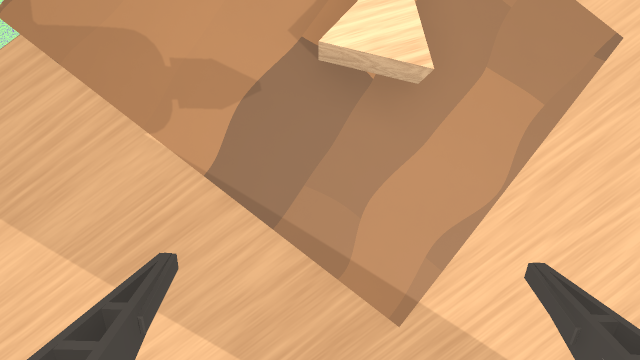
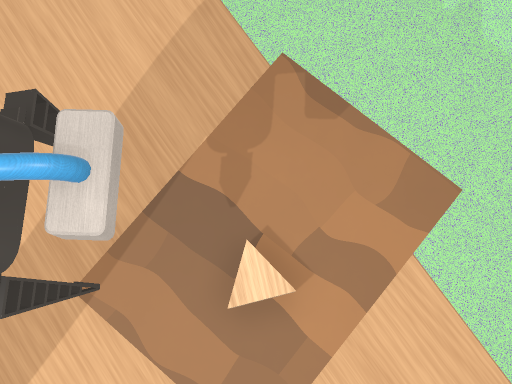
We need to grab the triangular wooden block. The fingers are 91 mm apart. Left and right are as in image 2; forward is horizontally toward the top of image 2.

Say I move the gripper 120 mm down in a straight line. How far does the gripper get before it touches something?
All the way
